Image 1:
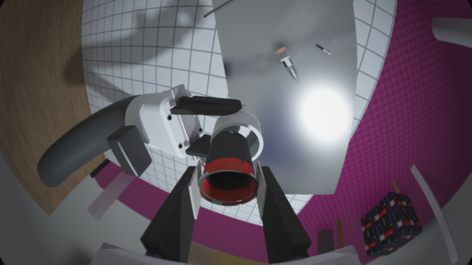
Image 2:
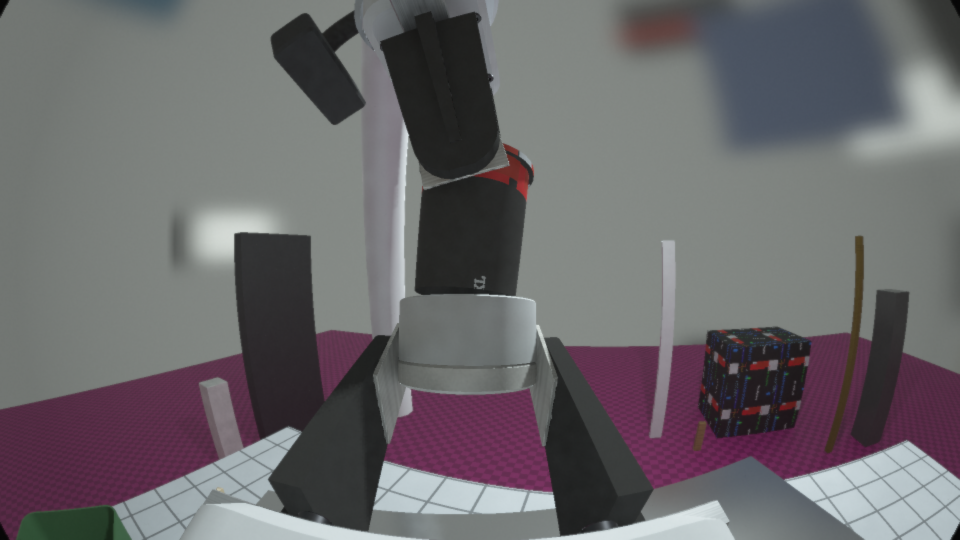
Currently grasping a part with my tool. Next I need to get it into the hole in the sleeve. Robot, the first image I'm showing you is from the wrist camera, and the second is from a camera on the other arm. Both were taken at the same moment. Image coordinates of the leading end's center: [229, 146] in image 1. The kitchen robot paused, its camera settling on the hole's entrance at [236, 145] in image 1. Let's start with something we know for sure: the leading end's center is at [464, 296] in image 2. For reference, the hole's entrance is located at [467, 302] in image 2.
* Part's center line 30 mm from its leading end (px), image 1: [228, 177]
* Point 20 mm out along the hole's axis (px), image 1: [236, 163]
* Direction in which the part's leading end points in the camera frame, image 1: [-0.02, -0.57, 0.82]
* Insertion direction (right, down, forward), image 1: [0.02, -0.51, 0.86]
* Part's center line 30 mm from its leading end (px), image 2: [474, 198]
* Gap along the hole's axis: 1 mm
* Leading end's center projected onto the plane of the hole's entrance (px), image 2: [464, 300]
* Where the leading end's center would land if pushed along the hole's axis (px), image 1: [229, 145]

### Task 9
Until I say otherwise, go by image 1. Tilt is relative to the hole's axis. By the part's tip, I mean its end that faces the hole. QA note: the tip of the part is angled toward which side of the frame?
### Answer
Left

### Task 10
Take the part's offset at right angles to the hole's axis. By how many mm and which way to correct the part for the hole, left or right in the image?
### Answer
5 mm right

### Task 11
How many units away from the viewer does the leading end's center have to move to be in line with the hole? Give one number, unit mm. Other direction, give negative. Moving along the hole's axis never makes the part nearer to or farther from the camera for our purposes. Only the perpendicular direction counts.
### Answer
-1

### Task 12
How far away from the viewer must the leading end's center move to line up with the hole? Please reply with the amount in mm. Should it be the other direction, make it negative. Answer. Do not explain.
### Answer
-1

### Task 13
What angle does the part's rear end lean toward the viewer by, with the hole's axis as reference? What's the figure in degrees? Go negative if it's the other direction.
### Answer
-4

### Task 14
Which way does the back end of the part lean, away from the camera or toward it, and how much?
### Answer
Away from the camera, 4 degrees.
